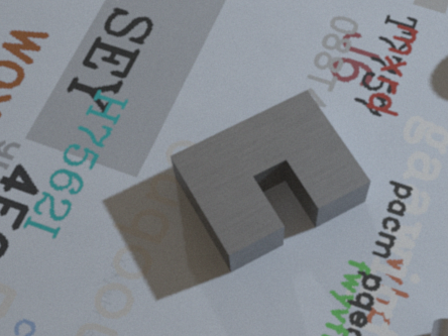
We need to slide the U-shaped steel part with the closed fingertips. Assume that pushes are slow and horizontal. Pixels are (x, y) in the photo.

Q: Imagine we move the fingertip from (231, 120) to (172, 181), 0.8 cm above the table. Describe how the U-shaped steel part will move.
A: It slides, and turns counterclockwise by about 10° (seen from above).
